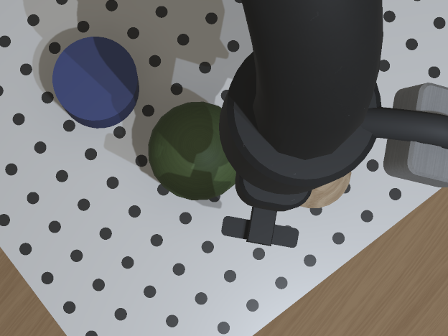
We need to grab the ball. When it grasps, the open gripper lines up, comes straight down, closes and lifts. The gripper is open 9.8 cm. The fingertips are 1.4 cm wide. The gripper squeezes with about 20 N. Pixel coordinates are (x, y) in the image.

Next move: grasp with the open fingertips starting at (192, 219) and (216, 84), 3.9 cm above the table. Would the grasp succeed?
Yes
